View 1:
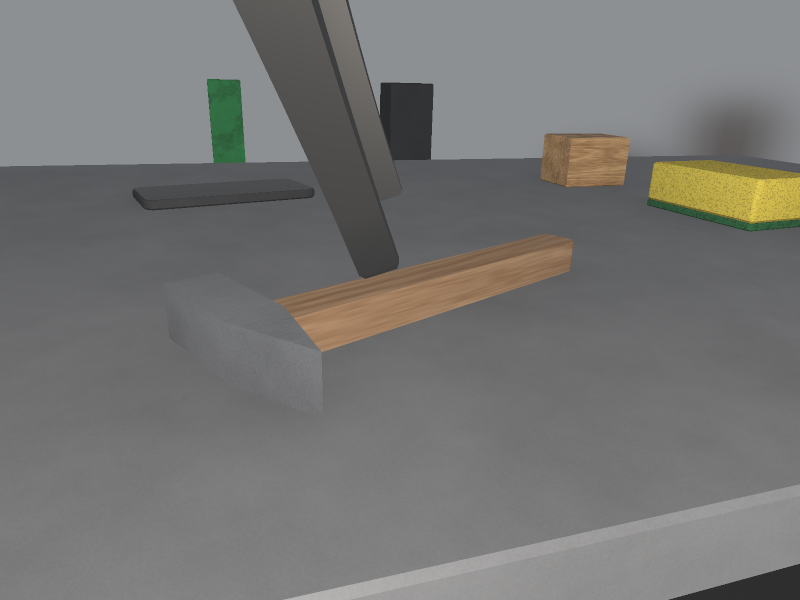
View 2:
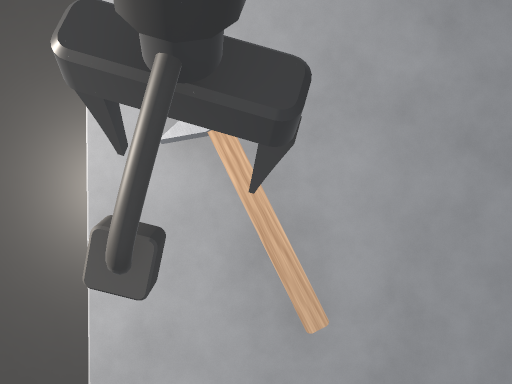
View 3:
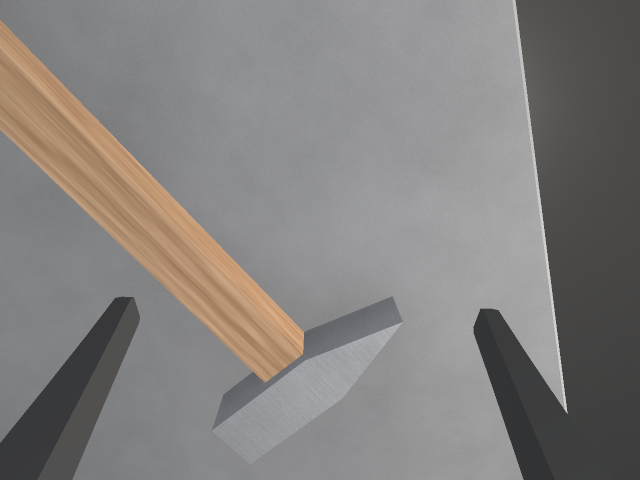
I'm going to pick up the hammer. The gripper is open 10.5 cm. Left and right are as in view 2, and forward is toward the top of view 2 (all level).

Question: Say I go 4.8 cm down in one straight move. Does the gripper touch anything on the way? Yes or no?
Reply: Yes
